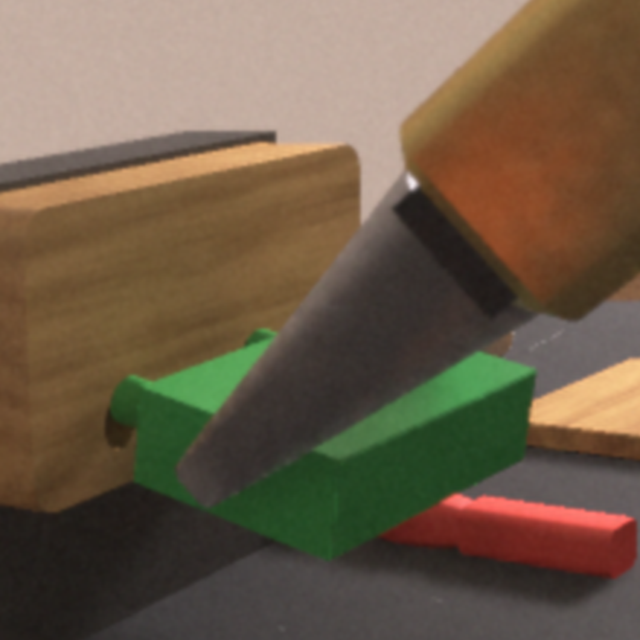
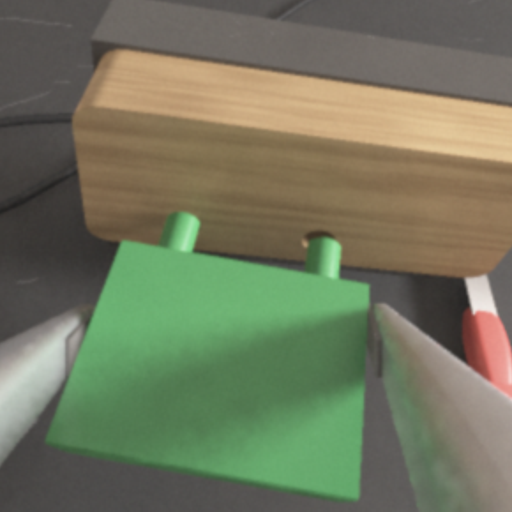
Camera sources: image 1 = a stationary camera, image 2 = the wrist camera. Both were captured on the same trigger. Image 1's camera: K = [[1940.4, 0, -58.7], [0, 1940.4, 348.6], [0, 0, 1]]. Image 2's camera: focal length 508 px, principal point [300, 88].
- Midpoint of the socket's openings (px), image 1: [176, 402]
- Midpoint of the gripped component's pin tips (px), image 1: [190, 372]
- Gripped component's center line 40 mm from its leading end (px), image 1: [395, 445]
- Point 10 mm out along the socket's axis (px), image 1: [228, 408]
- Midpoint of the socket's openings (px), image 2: [251, 233]
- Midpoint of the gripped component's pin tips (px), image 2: [254, 230]
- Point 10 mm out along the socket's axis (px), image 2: [248, 269]
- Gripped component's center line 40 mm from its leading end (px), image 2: [213, 424]
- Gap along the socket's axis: 3 mm
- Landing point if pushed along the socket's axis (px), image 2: [255, 220]
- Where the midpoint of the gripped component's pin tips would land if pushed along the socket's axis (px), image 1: [176, 371]
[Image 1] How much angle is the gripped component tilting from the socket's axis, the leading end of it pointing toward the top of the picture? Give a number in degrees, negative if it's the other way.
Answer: 12
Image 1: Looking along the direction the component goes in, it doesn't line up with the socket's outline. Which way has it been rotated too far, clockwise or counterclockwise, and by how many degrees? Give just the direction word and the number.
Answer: counterclockwise 4
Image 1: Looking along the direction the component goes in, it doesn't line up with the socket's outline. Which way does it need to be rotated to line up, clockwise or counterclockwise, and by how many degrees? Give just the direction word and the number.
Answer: clockwise 4
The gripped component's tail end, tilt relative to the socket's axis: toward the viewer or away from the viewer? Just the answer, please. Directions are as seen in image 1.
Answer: Toward
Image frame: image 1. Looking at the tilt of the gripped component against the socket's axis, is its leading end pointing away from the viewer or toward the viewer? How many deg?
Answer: Away, 3°
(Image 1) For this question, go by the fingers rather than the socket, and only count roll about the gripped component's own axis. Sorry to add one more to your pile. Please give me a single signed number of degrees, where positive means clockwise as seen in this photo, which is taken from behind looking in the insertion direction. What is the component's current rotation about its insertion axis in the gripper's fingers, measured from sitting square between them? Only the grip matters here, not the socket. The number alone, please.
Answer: 6
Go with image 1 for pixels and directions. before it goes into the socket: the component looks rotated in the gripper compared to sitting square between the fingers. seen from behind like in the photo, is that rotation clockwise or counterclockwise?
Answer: clockwise
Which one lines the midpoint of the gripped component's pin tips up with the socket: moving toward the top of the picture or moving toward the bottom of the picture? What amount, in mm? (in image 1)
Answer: Down, 5 mm
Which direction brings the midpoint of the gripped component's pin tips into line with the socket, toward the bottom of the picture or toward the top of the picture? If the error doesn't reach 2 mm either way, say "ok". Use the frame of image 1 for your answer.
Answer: Down
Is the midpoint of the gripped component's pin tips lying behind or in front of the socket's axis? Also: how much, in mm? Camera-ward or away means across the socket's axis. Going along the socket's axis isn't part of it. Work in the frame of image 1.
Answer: In front, 1 mm
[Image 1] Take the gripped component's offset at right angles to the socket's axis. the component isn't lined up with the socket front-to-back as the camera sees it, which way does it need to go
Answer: back, away from the camera
